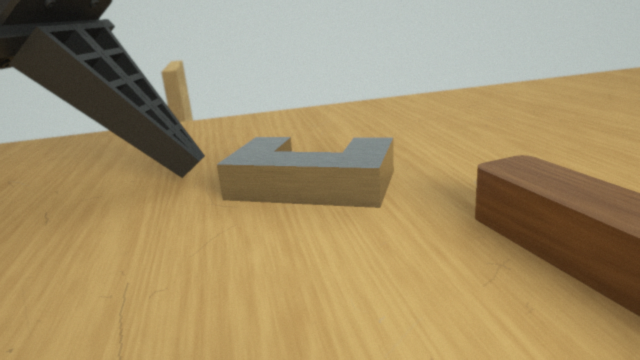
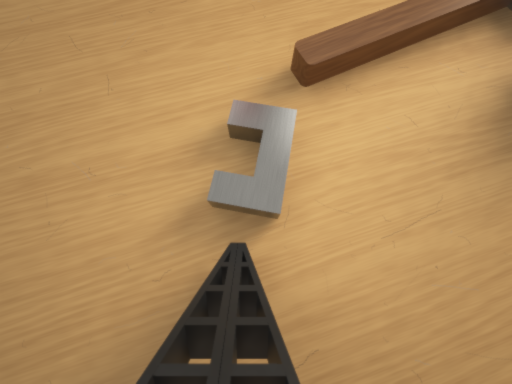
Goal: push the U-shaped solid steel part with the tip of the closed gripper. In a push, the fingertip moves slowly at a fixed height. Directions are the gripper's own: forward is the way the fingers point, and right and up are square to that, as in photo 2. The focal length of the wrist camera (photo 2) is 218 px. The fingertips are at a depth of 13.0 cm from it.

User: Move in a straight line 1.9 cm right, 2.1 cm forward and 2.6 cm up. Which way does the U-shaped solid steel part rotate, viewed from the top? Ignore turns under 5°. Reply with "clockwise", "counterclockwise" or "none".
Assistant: counterclockwise
